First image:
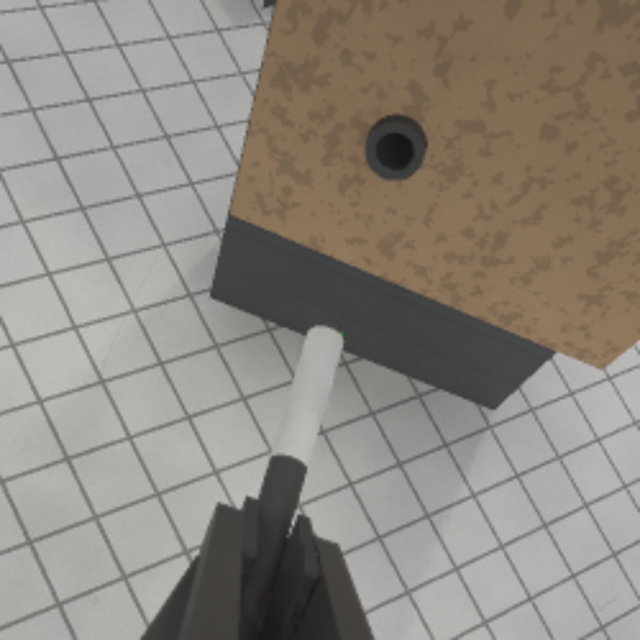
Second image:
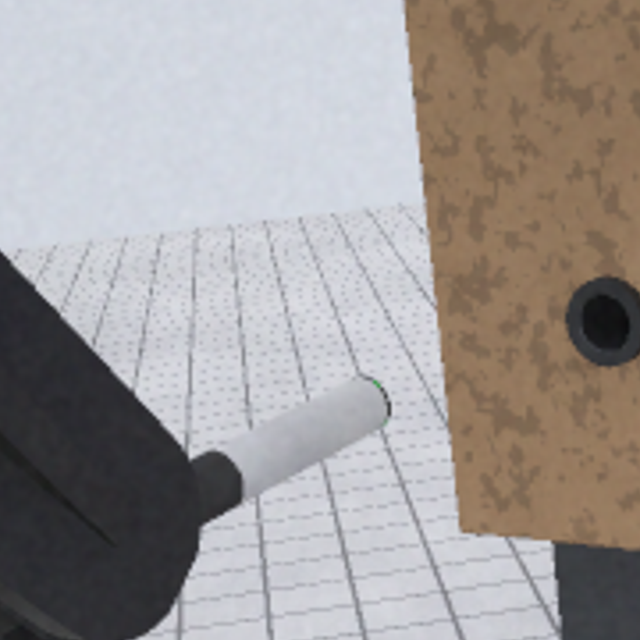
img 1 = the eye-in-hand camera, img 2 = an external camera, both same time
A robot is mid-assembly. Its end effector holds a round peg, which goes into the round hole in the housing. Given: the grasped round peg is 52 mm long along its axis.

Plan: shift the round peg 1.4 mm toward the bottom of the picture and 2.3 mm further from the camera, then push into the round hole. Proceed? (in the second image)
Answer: Not yet. That move goes the wrong way. Swing the round peg's back end 4° toward the top of the picture, pivoting on its tip. Move the round peg 1.4 mm toward the bottom of the picture and 2.3 mm nearer to the camera. Then push it straight in.
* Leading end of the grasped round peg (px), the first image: (327, 331)
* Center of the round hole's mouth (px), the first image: (394, 152)
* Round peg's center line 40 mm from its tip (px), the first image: (249, 596)
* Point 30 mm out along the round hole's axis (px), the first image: (353, 303)
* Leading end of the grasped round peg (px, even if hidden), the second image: (372, 400)
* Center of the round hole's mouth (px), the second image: (604, 323)
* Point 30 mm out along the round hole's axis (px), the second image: (438, 390)
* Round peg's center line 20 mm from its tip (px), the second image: (227, 476)
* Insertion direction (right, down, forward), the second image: [0.53, -0.19, 0.83]
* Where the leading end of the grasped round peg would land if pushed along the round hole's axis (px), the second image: (582, 317)
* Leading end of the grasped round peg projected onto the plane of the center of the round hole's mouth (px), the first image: (380, 142)
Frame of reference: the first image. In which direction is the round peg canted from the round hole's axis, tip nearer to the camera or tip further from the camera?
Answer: Nearer
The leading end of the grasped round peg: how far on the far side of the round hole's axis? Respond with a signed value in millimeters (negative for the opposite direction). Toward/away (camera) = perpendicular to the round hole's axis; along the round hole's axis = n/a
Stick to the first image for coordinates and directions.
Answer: -1.0
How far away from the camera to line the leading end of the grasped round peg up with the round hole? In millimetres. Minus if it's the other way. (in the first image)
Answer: 1.0
